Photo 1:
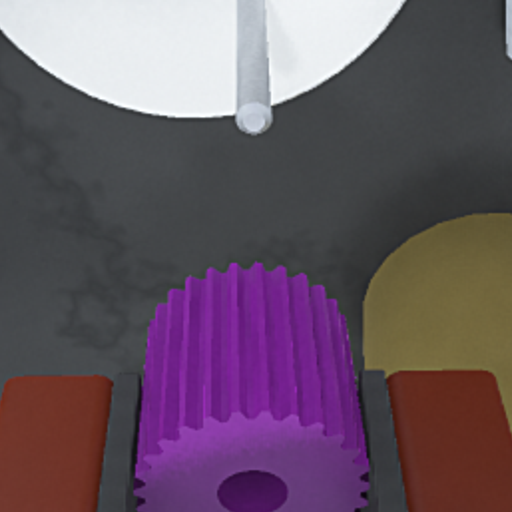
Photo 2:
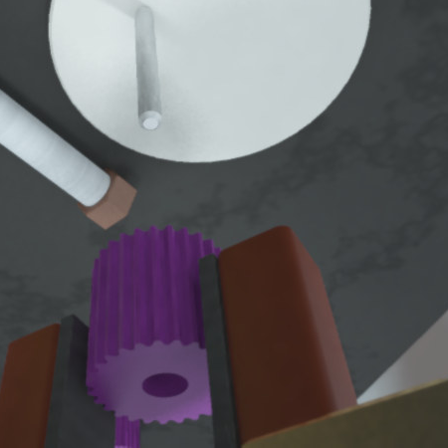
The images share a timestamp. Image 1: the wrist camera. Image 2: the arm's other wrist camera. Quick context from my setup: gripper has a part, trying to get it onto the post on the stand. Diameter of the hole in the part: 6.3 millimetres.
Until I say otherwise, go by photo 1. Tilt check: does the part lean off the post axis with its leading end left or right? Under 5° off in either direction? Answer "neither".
neither

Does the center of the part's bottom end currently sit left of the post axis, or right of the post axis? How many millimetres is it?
Left, 1.3 mm

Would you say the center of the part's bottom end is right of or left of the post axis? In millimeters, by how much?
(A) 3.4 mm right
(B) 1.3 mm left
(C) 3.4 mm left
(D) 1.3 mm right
B

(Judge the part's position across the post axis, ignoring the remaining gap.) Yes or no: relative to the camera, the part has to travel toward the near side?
Yes

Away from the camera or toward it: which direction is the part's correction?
Toward the camera.
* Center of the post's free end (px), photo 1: (254, 122)
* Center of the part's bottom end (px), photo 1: (247, 340)
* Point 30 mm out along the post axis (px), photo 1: (257, 252)
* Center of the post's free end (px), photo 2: (150, 123)
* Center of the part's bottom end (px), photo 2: (159, 271)
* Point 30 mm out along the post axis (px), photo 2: (157, 227)
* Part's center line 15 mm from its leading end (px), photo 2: (163, 355)
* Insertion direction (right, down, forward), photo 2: [-0.04, -0.66, 0.75]
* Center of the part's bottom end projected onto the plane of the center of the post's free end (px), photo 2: (149, 113)
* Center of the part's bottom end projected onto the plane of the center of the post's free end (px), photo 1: (245, 136)
